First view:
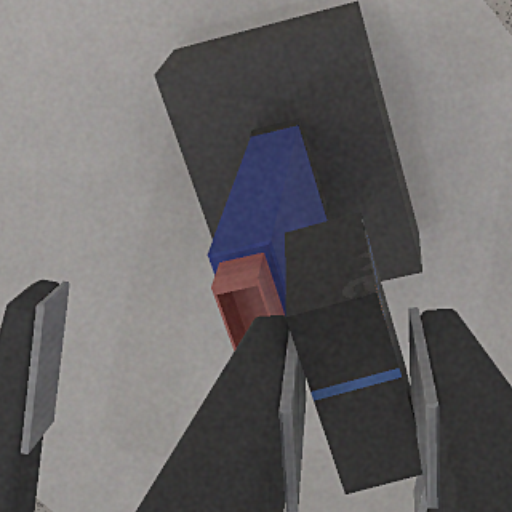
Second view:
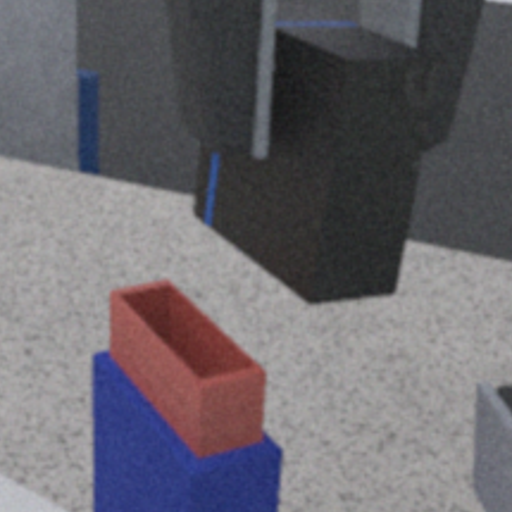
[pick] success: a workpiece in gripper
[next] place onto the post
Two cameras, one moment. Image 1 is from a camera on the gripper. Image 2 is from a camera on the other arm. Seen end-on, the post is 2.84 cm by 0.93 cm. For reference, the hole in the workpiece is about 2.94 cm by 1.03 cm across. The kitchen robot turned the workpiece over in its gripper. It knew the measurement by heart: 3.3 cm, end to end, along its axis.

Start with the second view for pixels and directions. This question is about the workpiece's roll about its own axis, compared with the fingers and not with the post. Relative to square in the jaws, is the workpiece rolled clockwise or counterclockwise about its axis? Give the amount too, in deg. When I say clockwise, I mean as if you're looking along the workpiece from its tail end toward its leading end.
Counterclockwise, 13°
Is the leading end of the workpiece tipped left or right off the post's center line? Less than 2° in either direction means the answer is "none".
Left
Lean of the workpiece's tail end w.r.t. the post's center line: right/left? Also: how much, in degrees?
Right, 4°
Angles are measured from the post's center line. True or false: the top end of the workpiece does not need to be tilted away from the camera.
True
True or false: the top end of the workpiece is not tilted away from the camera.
False
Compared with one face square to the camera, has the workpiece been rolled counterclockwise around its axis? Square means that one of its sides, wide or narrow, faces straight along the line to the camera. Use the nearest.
Yes
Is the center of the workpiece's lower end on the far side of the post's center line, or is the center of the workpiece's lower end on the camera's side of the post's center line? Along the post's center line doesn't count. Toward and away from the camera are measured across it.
Far side
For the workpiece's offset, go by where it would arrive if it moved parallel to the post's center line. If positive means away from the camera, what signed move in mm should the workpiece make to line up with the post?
-16.5 mm
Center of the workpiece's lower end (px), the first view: (347, 301)
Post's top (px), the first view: (256, 345)
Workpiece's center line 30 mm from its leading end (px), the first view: (359, 388)
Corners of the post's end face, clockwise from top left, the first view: (210, 287), (257, 277), (299, 400), (255, 409)
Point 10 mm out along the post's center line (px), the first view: (250, 374)
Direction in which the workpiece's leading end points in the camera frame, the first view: [-0.05, -0.36, 0.93]
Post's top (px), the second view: (183, 328)
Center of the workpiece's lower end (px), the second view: (287, 253)
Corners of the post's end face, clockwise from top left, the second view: (109, 290), (168, 278), (267, 371), (201, 387)
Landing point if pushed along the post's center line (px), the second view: (285, 279)
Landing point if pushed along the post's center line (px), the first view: (348, 290)
